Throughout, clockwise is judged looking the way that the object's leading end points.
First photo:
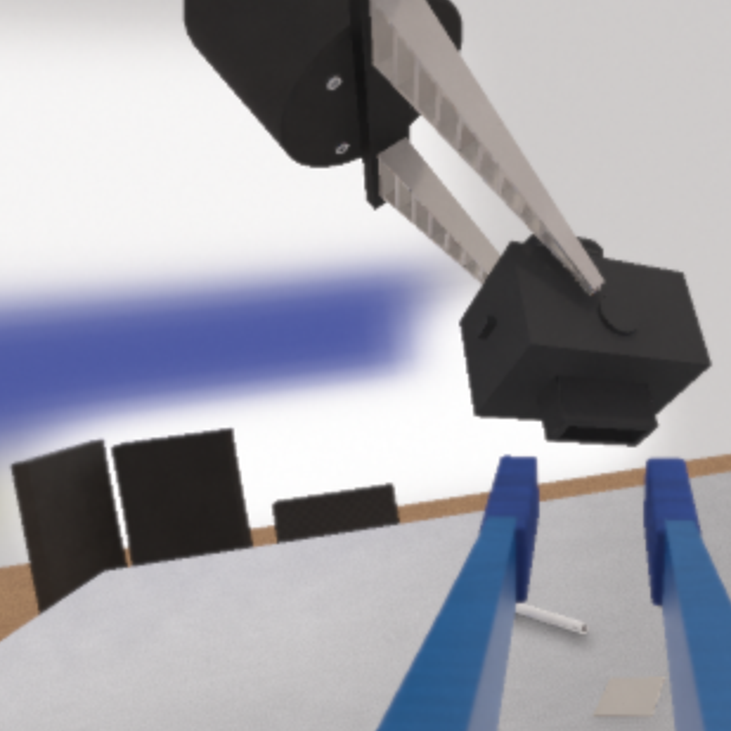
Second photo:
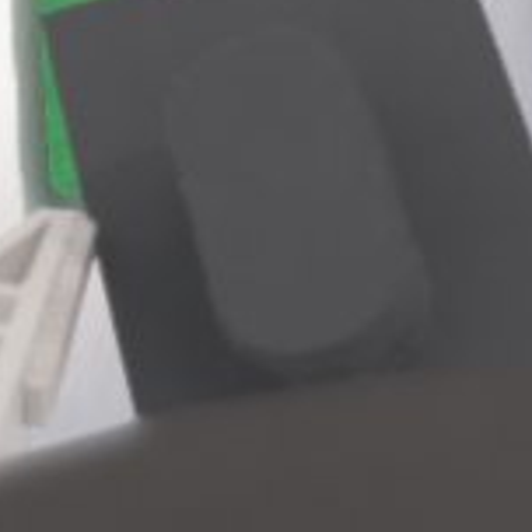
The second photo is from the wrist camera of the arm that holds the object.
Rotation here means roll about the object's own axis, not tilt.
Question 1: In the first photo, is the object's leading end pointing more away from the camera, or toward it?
toward

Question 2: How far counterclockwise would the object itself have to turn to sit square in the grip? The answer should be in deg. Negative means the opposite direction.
-19

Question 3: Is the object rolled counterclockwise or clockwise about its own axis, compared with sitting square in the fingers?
counterclockwise
